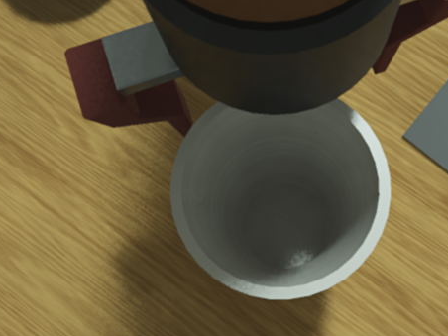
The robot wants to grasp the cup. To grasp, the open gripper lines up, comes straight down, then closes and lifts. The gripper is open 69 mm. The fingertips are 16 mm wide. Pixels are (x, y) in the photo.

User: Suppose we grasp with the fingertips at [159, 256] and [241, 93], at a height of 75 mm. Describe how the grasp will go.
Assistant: It slips out as the fingers close.
